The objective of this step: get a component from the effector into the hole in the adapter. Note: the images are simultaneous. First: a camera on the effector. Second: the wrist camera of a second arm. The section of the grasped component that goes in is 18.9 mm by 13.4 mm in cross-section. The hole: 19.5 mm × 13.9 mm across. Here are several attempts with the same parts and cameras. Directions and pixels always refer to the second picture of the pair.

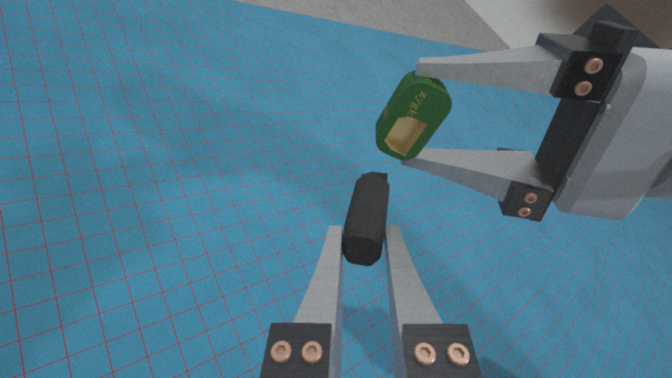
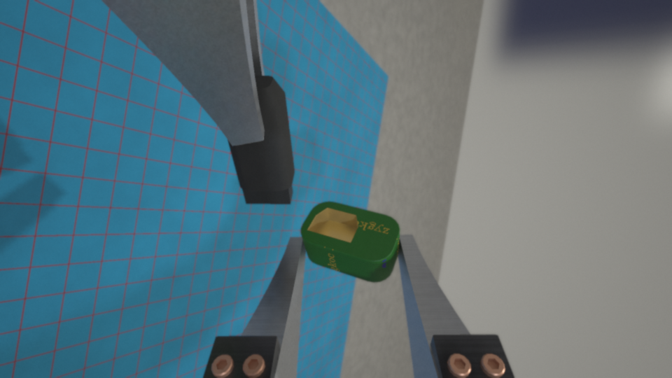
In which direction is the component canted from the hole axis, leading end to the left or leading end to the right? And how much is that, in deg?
Left, 6°
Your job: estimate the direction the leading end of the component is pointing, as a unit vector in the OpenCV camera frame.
[0.02, 0.77, 0.64]

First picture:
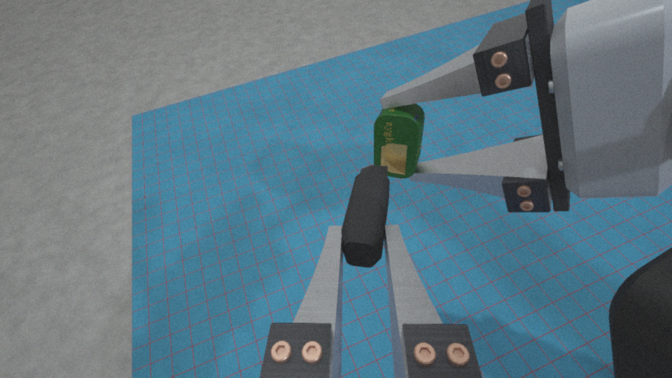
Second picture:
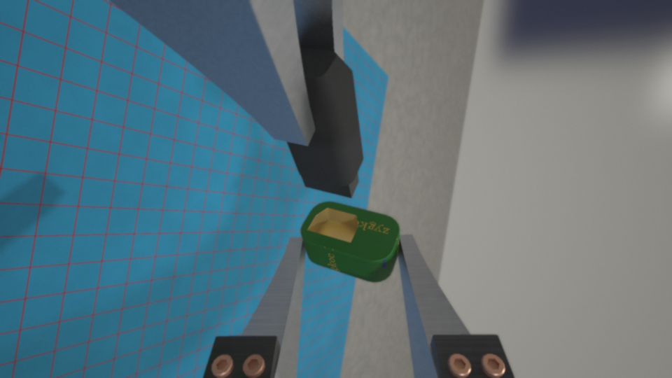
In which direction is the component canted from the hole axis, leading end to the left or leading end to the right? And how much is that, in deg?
Right, 4°
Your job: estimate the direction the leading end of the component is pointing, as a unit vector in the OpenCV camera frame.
[0.16, 0.57, 0.81]

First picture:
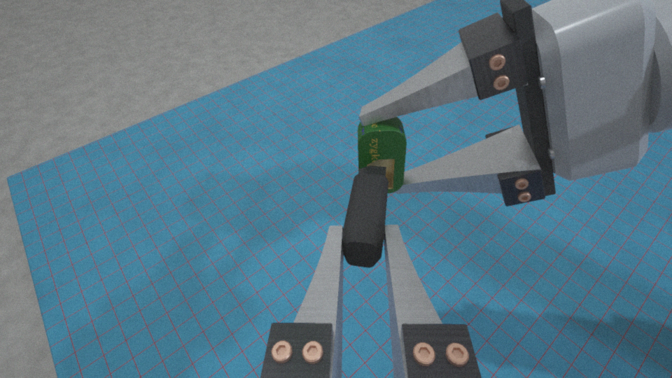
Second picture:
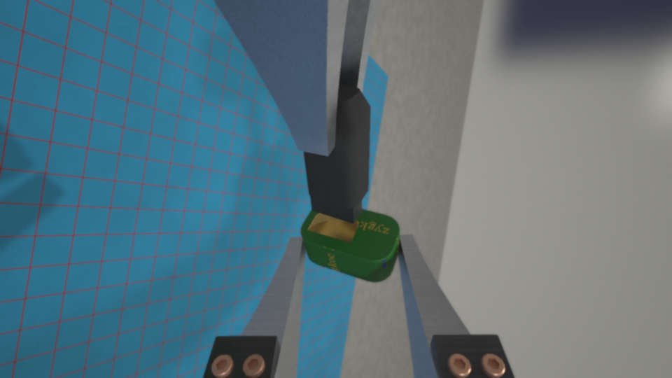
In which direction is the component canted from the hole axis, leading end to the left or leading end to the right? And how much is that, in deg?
Left, 4°
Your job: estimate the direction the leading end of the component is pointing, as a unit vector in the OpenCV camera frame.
[0.05, 0.77, 0.63]
